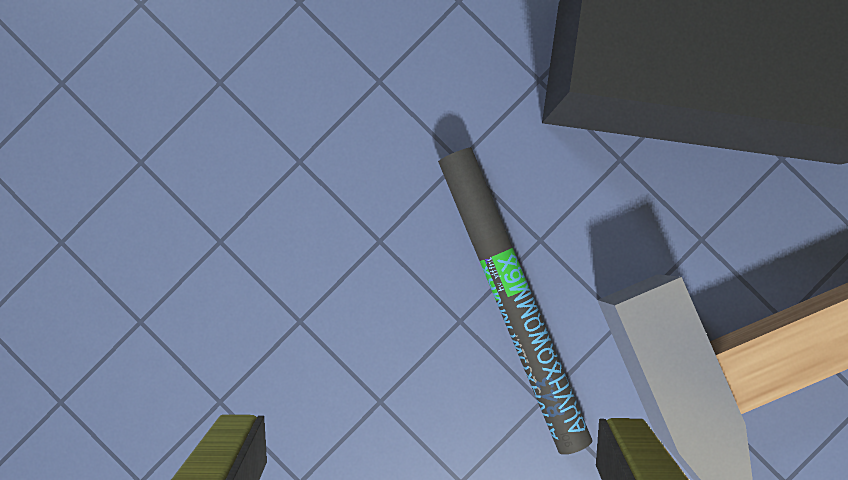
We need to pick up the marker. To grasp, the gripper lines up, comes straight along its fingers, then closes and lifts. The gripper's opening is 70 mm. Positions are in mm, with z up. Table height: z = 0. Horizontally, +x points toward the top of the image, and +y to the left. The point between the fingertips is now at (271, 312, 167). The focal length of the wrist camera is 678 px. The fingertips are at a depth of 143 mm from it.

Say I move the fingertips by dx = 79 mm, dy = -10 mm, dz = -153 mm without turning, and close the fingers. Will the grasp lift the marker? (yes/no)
no

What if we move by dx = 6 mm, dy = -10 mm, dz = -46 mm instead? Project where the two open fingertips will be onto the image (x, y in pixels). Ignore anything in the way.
(342, 371) and (593, 373)

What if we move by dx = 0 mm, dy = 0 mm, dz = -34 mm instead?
(297, 402) and (565, 404)
